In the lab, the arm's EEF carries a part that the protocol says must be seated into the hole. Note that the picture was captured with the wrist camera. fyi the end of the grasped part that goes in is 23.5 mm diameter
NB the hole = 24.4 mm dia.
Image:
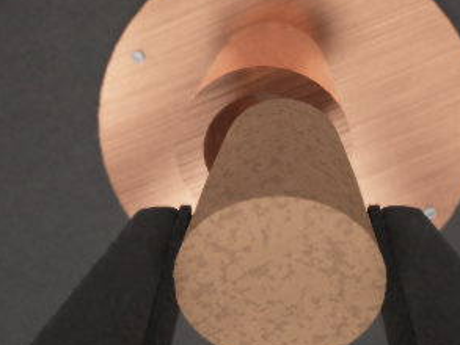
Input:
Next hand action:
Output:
Swing the part's rear end 6° nearer to the camera, pivoting on its leading end. Shift the part 3.5 mm to the left and 4.1 mm further from the camera. Then slide it straight in.
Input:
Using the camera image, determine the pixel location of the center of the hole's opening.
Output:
[264, 151]
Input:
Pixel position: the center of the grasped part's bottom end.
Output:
[282, 152]
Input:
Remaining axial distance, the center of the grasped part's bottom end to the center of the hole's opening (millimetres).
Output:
8.2 mm
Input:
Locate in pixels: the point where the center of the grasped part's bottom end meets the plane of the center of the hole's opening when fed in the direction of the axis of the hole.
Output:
[282, 133]
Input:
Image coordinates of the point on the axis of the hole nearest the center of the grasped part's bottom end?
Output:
[262, 172]
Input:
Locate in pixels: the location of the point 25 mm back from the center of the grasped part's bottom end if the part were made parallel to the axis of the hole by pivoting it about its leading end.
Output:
[282, 242]
